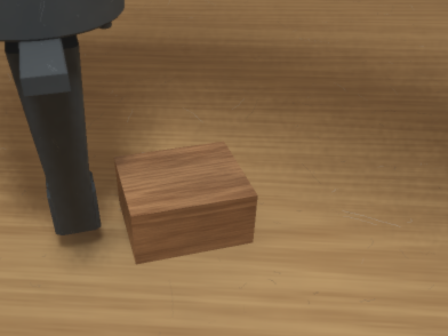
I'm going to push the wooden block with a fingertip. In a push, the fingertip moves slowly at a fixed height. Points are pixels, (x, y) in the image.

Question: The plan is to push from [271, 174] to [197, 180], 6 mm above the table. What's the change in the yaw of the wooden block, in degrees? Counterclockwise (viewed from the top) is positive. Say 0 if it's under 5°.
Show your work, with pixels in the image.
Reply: In the image, it goes mostly left.
The center of mass is at [182, 199]. Projected to the push's height, it's at [182, 212].
The push's line passes above the center of mass.
Pushing left, above the center of mass, turns it counterclockwise.
Answer: 24
